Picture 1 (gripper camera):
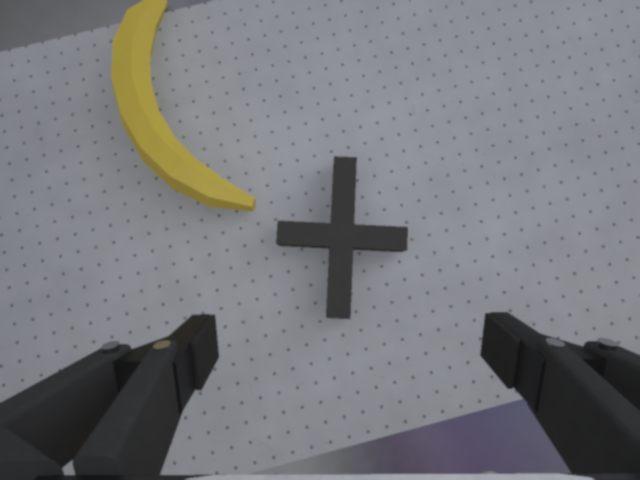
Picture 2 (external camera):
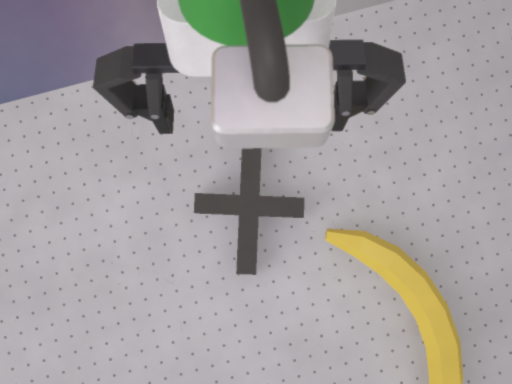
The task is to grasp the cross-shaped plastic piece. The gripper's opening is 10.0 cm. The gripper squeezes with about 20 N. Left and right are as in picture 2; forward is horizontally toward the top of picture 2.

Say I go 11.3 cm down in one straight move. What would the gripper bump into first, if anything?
The table
